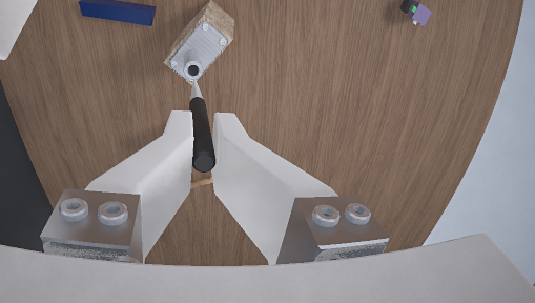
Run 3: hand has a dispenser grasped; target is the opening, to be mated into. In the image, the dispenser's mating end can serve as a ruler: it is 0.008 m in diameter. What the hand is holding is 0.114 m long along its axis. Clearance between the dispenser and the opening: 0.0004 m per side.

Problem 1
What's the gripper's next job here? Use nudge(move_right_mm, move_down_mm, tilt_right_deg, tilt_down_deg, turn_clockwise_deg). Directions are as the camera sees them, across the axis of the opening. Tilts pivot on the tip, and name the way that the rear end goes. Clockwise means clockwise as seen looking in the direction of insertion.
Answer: nudge(0.0, 0.0, 0, 0, 0)
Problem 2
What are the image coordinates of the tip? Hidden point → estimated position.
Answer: [194, 79]
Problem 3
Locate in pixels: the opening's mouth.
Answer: [193, 70]
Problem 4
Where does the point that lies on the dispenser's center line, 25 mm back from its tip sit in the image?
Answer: [195, 90]
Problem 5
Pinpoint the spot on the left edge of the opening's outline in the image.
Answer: [187, 70]
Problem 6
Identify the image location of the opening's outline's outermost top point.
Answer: [193, 64]
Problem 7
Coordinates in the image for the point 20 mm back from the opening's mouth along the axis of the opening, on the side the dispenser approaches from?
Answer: [194, 77]
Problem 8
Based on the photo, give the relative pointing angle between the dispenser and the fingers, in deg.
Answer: 0
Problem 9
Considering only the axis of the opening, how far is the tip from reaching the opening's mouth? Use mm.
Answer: Can't tell exactly when looking along the axis: roughly 11 to 37 mm. A look from the side would help.
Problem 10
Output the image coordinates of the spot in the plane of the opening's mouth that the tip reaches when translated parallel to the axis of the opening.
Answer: [193, 70]
